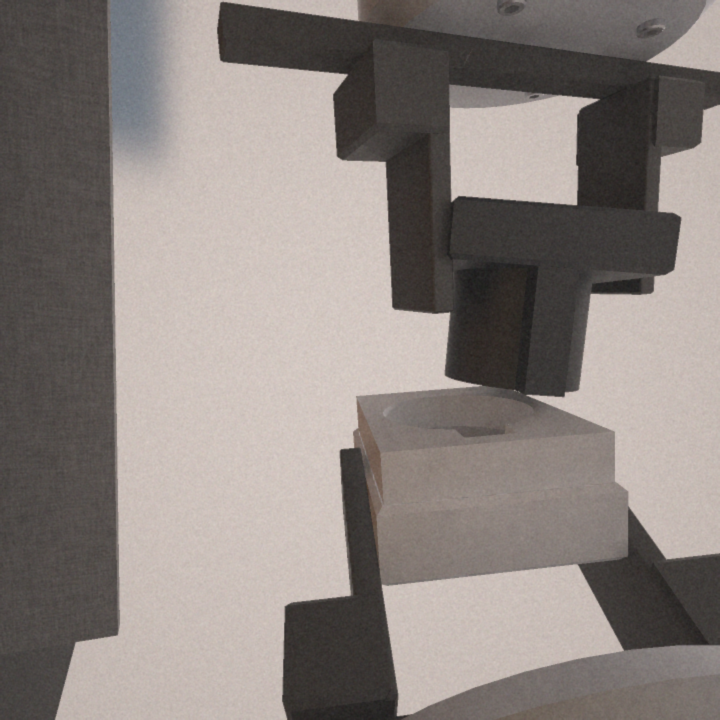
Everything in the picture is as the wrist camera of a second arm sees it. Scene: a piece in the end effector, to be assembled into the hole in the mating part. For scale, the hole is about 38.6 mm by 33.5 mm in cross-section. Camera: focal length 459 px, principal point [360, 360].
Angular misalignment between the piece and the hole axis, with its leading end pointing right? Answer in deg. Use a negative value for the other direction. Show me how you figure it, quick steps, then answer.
Leading end at [508, 380]
30 mm back along its center line: [521, 258]
If it were straight, that would be at [505, 257]
The difference has a component of 16.7 px right
At about 4.37 px/mm, that's 16.7 / 4.37 = 3.8 mm
Its rear end leans asin(3.8 / 30) = 7° that way, so its leading end points left
Answer: -7

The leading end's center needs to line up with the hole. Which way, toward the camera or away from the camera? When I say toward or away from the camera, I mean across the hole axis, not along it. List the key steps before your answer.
Leading end at [508, 380], hole at [455, 409]
Gap along the axis ≈ 4.3 mm
Pushed straight in, it lands at [509, 397]
Its miss has a component of 11.5 px away from the camera
Scale that way ≈ 0.9 px/mm
Offset = 11.5 / 0.9 = 12.8 mm
Answer: Toward

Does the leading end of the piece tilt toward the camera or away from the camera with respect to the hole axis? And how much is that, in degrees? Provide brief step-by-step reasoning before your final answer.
Leading end at [508, 380]
30 mm back along its center line: [521, 258]
If it were straight, that would be at [505, 257]
The difference has a component of 0.6 px away from the camera
At about 0.46 px/mm, that's 0.6 / 0.46 = 1.3 mm
Its rear end leans asin(1.3 / 30) = 2° that way, so its leading end points toward the camera
Answer: Toward, 2°
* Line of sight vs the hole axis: 77°
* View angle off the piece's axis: 83°
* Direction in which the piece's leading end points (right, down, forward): [-0.07, 0.99, 0.10]
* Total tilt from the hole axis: 8°
